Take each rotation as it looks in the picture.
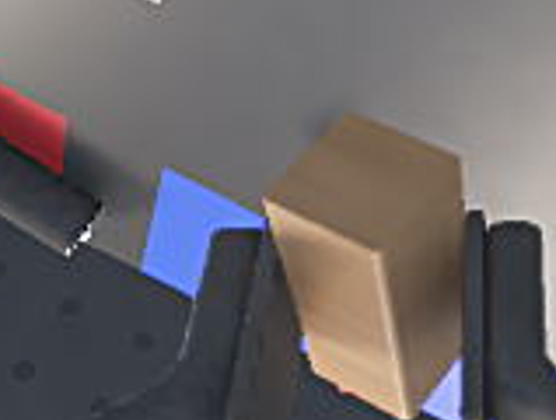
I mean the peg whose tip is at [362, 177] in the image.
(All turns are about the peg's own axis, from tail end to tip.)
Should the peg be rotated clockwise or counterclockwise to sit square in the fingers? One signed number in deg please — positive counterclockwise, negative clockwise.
31.9
